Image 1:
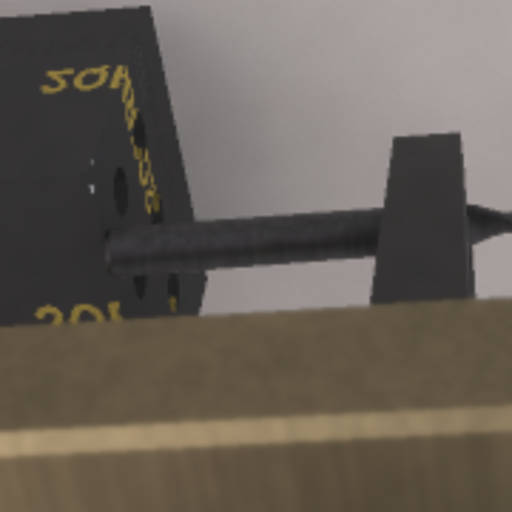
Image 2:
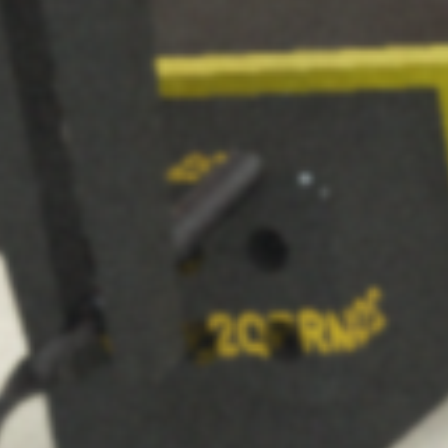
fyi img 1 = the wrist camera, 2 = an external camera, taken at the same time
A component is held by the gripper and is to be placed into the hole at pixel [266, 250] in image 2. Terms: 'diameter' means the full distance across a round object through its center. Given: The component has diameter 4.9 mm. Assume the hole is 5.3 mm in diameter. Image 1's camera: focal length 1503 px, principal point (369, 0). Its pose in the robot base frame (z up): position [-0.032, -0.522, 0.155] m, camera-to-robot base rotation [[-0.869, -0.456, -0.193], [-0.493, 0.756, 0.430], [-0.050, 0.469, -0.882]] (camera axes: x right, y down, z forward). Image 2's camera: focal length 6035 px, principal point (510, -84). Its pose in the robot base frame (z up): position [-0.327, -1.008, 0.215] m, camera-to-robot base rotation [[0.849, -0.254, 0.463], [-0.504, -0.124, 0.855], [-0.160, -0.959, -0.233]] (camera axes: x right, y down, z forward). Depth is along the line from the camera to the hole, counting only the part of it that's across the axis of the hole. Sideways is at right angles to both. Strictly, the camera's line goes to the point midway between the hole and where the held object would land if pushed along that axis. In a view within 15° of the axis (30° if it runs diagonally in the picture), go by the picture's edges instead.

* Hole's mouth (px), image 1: (121, 192)
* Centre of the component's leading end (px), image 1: (106, 252)
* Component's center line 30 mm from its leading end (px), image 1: (410, 229)
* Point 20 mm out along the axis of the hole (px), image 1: (312, 179)
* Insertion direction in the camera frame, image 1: [-0.99, 0.08, 0.10]
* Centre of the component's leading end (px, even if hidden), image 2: (248, 167)
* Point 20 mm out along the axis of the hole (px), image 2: (188, 311)
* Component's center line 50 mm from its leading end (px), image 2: (11, 399)
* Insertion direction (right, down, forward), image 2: [0.39, -0.28, 0.88]
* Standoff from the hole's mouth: 0.0005 m
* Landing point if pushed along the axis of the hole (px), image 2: (250, 165)
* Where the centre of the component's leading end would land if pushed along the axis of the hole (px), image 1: (101, 253)
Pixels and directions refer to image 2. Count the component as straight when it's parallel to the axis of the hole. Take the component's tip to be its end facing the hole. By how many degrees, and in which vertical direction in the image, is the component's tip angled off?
5.3° up
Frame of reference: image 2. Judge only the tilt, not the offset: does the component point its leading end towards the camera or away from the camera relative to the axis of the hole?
Towards
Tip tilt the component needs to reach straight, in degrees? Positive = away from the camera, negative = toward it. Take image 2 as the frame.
+11.4°
